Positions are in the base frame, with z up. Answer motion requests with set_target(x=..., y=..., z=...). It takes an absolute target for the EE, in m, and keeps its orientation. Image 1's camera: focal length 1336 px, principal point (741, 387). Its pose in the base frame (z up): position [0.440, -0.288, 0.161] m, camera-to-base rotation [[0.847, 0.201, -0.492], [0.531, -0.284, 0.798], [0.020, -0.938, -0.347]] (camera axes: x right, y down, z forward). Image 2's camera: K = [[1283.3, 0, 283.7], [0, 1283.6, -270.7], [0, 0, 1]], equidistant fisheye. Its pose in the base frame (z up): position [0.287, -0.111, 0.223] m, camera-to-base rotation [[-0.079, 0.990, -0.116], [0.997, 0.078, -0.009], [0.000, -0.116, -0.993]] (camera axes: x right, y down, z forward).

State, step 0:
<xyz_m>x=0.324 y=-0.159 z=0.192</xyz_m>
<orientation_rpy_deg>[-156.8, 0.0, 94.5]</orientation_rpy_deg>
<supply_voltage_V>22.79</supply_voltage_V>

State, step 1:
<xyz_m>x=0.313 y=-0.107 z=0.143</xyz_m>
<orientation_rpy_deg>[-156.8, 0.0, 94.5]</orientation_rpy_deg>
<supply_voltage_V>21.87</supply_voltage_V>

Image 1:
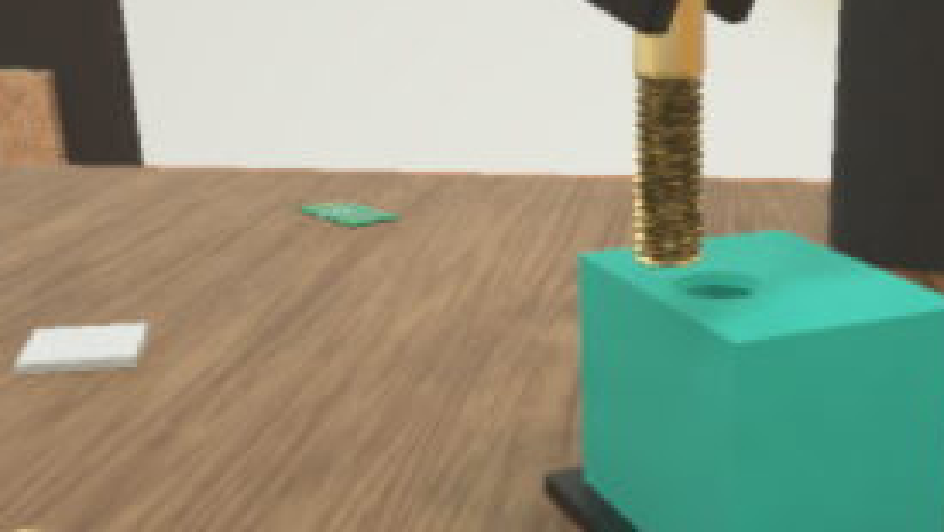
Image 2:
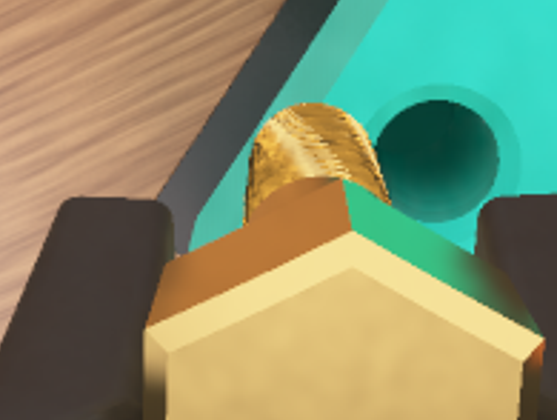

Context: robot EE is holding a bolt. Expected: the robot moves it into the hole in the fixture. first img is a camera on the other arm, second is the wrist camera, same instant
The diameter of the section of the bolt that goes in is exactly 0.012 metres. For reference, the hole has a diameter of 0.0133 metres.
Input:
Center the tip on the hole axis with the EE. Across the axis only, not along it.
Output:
set_target(x=0.314, y=-0.094, z=0.143)
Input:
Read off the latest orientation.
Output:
[-156.8, 0.0, 94.5]
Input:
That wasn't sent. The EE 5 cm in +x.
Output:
set_target(x=0.363, y=-0.107, z=0.143)
